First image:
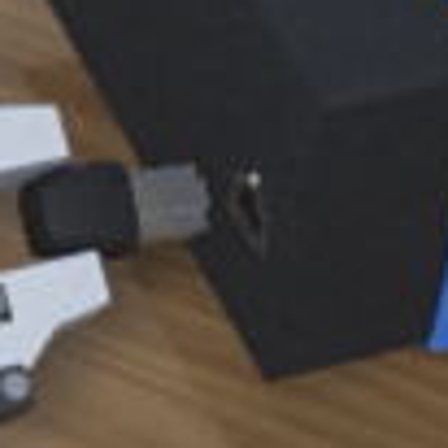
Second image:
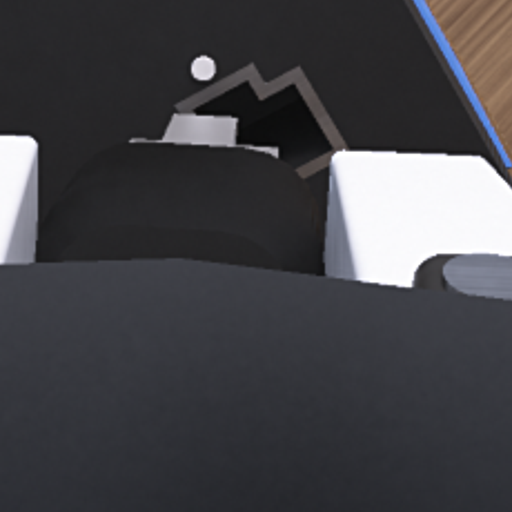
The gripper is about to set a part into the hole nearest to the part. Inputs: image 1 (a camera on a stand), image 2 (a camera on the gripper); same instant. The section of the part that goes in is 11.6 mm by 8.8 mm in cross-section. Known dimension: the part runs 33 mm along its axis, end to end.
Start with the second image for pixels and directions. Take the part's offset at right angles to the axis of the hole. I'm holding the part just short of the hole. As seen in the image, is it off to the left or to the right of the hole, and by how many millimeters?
To the left, 4.3 mm
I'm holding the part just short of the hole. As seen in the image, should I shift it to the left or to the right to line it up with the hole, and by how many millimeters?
To the right, 4.3 mm
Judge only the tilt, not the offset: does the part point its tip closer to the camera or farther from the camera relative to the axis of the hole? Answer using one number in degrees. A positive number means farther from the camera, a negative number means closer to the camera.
12
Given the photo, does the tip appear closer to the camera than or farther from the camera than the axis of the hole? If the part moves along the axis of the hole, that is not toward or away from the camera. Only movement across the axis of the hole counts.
closer
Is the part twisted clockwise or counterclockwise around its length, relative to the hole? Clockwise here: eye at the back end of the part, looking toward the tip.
clockwise
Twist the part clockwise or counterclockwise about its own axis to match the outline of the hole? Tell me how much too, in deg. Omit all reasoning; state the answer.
32° counterclockwise
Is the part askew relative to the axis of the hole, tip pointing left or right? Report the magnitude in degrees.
3° right
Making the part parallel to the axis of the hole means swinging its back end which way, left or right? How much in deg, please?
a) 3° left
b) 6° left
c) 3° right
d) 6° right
c
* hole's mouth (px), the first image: (249, 213)
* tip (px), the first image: (192, 201)
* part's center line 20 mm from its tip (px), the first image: (96, 211)
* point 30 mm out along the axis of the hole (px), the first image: (95, 249)
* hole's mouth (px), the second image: (252, 148)
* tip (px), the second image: (202, 183)
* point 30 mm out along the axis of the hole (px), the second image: (267, 330)
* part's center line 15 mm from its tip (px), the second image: (189, 232)
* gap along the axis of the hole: 10.3 mm
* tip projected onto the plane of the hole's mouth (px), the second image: (202, 133)
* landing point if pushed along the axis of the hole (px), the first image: (245, 188)
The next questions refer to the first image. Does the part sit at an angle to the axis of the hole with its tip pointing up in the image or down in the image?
down
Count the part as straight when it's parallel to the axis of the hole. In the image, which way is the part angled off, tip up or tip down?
Tip down
